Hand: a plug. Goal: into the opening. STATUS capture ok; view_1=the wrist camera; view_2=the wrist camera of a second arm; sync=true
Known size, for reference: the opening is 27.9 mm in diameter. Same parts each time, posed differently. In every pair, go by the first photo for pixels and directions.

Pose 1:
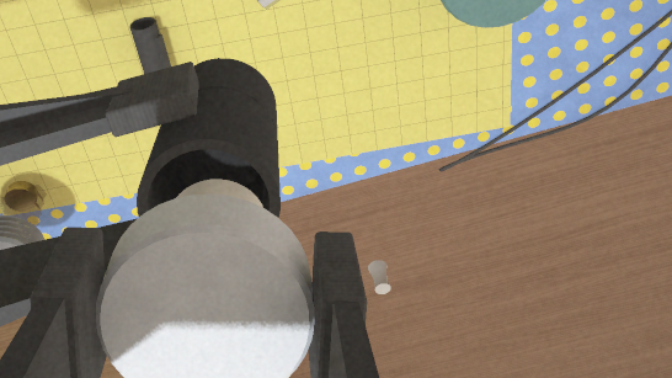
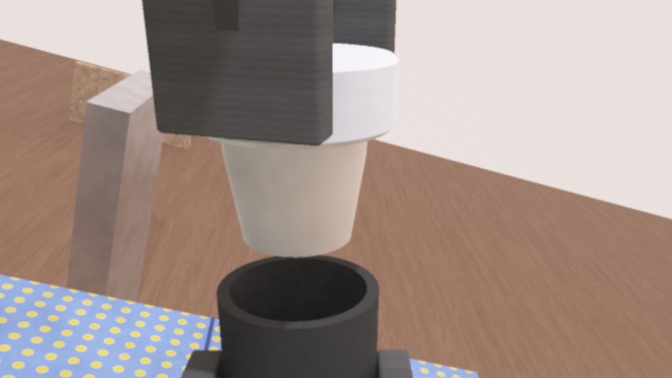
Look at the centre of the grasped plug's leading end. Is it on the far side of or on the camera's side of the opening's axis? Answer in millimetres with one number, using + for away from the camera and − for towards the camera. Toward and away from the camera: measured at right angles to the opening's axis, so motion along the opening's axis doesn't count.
-1.2
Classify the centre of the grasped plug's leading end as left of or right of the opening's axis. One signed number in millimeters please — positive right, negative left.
2.5
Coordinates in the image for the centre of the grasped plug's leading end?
[217, 224]

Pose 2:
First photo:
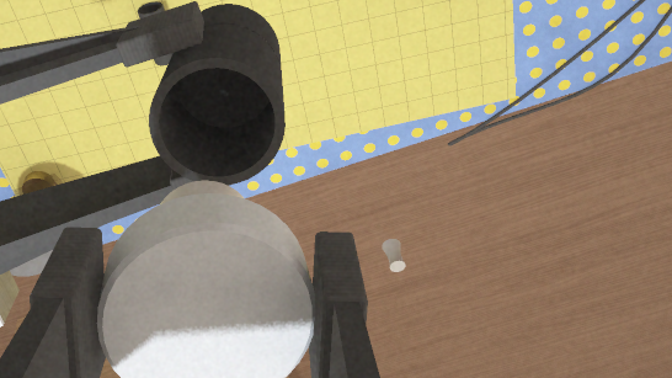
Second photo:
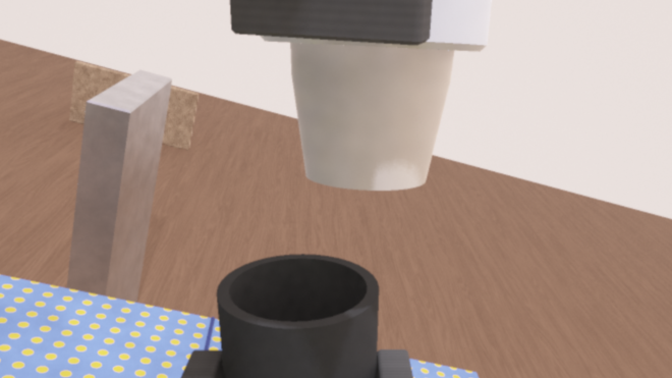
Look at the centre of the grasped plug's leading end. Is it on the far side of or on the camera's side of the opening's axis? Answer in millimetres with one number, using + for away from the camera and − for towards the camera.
14.1
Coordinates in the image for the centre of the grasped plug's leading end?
[203, 225]

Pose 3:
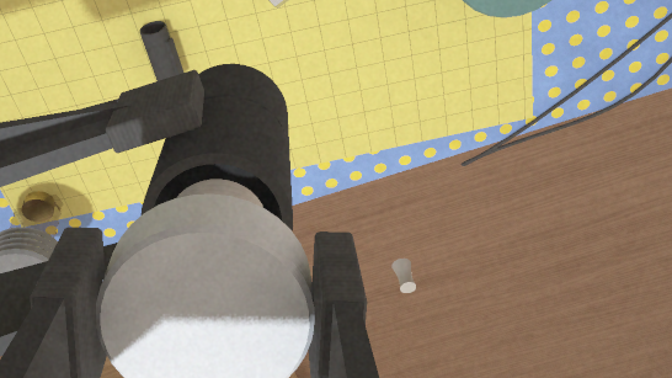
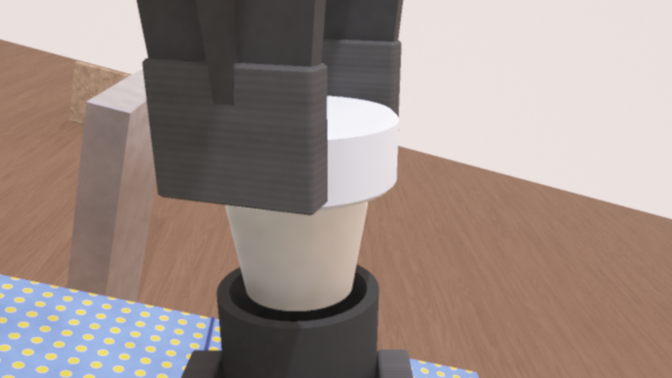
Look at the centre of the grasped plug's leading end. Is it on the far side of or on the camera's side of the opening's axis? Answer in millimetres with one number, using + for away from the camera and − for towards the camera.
0.1
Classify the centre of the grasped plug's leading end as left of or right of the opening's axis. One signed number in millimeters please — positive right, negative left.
0.1
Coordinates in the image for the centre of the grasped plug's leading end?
[217, 224]

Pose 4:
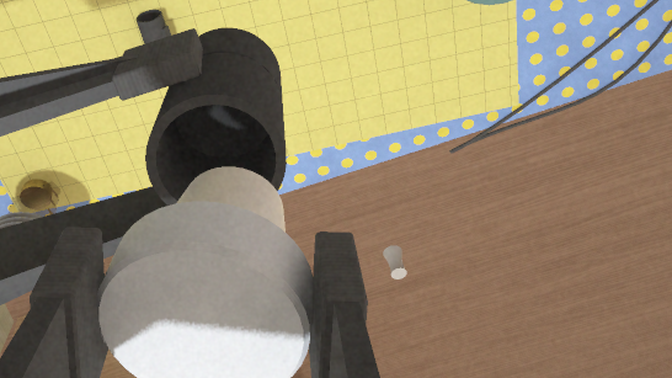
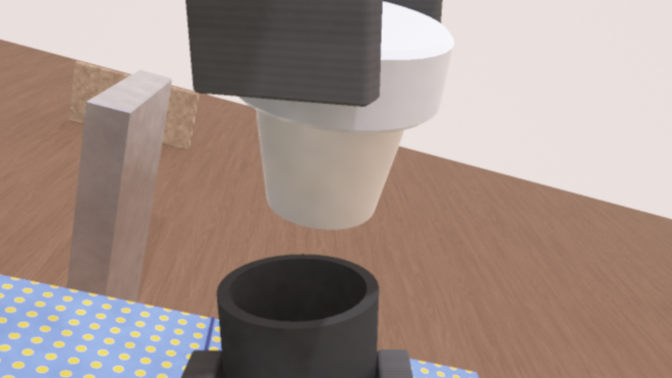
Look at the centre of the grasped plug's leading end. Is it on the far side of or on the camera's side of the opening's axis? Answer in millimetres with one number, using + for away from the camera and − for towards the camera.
2.7
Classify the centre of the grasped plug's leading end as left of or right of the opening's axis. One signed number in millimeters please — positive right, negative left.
5.1
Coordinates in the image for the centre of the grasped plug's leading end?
[233, 208]

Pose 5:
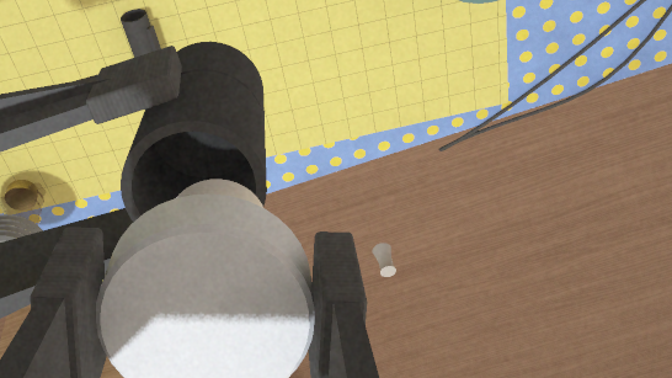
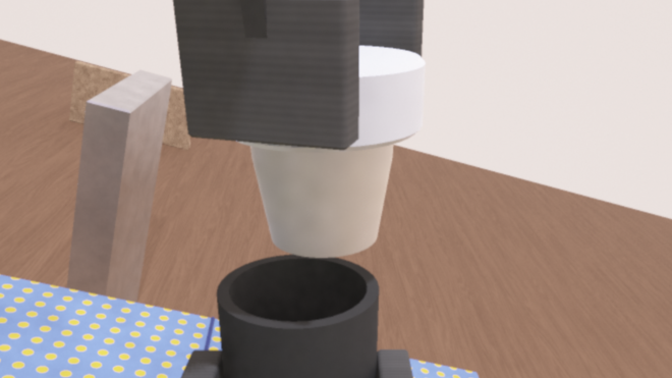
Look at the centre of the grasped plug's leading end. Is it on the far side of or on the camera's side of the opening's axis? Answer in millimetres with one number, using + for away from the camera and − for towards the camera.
2.9
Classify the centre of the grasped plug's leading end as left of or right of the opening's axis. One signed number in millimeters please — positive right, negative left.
6.1
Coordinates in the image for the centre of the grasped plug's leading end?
[217, 224]

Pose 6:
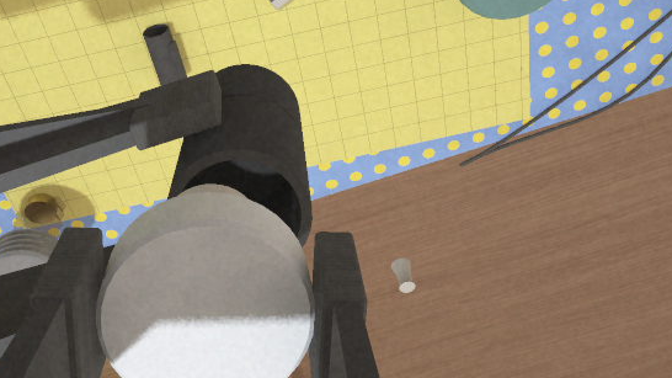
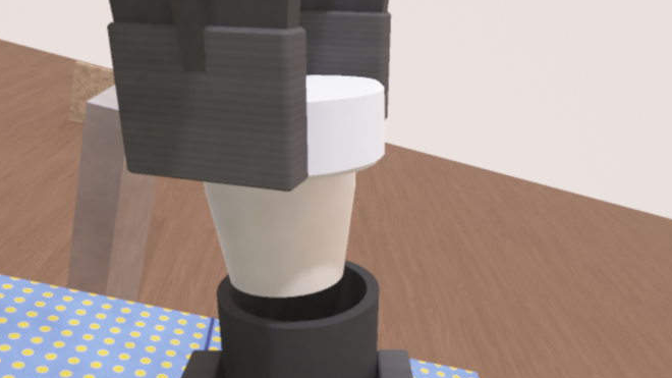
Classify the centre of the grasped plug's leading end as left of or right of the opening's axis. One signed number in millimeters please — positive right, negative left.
-5.8
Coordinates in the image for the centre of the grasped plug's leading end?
[211, 229]
